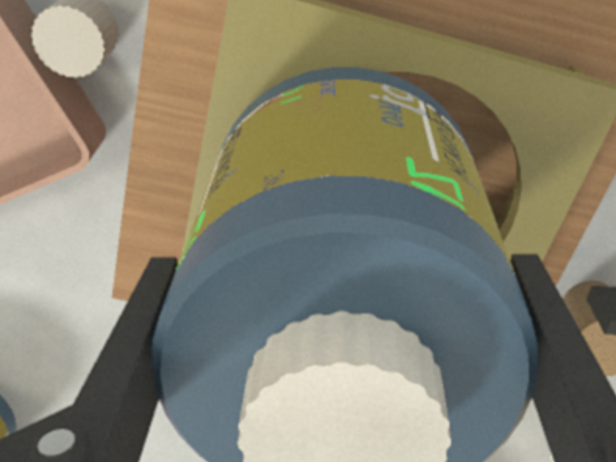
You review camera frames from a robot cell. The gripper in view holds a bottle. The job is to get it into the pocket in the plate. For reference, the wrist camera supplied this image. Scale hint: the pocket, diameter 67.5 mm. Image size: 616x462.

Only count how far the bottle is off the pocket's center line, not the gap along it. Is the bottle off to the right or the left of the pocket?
It's off to the left.
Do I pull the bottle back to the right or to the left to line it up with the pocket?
right
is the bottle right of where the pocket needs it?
no
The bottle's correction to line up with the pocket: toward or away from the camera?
Away
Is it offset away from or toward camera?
Toward
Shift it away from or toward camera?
Away
